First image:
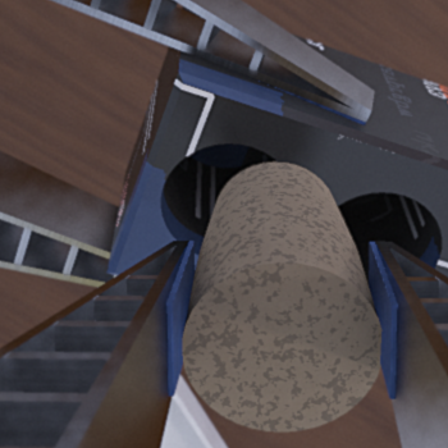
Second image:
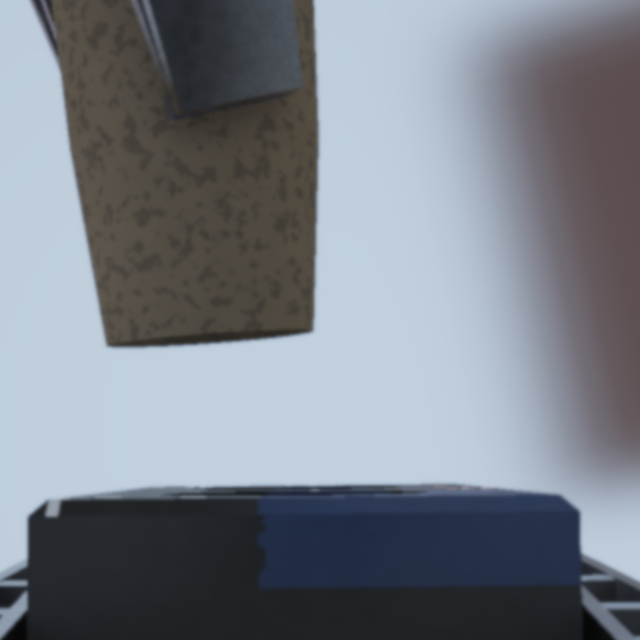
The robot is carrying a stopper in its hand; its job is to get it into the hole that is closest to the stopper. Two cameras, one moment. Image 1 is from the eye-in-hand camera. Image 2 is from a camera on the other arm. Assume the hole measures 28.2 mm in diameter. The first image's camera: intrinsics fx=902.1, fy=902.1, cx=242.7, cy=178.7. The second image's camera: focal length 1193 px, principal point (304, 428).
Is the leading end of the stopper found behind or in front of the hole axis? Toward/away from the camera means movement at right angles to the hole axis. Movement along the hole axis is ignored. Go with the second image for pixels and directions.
Behind
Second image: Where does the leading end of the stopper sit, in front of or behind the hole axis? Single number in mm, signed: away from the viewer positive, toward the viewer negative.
+6
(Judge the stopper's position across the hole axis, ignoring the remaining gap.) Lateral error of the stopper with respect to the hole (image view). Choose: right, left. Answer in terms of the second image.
Left
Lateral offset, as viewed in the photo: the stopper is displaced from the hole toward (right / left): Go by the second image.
Left
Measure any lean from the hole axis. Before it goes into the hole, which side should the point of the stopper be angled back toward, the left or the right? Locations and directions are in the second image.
It should be angled back toward the left.
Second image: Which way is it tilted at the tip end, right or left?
right
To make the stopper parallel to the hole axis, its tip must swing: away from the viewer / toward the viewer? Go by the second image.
Toward
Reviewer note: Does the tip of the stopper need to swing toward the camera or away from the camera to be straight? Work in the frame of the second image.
The tip needs to swing 3° toward the camera.
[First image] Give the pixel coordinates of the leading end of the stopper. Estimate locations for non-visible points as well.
(275, 218)
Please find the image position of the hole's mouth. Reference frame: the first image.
(228, 204)
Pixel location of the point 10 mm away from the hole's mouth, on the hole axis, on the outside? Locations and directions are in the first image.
(229, 229)
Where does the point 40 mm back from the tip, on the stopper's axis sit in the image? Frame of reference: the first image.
(282, 339)
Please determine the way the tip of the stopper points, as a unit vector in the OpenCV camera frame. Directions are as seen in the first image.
[0.01, -0.40, 0.91]
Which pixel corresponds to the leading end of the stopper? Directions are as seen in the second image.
(210, 339)
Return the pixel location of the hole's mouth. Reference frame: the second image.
(295, 493)
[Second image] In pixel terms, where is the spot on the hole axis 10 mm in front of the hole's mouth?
(294, 398)
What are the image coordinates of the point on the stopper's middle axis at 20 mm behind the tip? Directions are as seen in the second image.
(196, 158)
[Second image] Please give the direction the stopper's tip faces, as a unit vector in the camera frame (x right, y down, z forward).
[0.08, 1.00, 0.03]
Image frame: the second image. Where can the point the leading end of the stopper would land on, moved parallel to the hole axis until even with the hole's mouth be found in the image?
(211, 492)
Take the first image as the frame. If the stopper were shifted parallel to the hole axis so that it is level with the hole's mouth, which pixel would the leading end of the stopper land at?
(270, 175)
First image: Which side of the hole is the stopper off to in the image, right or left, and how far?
Right, 9 mm
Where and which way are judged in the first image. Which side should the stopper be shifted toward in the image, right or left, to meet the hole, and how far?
Left, 9 mm
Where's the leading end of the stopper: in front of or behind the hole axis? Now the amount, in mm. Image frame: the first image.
In front, 6 mm
